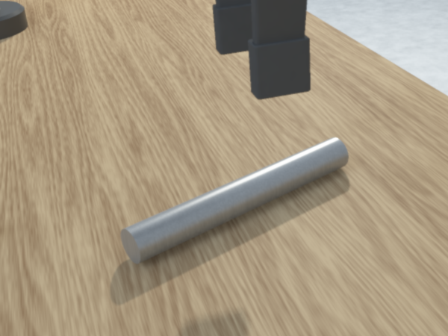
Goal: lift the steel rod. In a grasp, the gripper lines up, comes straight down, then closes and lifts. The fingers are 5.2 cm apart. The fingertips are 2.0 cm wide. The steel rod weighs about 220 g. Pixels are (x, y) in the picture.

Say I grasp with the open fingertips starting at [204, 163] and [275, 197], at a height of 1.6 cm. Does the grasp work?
No.
